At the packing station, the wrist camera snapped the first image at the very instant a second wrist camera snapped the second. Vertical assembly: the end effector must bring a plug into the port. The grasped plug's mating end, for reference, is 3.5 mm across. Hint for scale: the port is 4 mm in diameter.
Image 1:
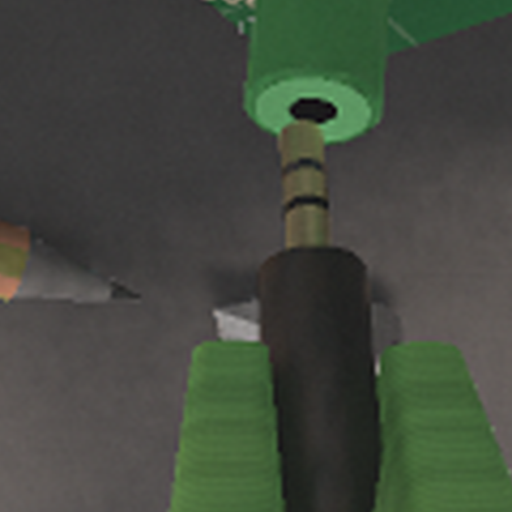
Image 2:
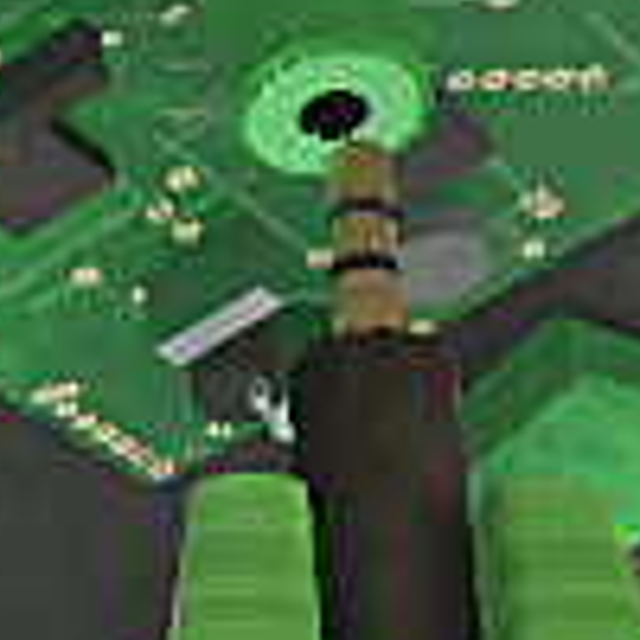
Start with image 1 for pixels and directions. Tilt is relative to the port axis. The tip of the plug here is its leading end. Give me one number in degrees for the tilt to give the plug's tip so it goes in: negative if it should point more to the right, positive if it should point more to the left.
-7°
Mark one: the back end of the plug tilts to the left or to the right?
right
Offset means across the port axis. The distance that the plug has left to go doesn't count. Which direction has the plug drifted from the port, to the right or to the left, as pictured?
It has drifted to the left.
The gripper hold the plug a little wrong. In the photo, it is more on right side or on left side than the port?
Left side
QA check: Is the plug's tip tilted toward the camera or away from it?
The tip is tilted 4° away from the camera.
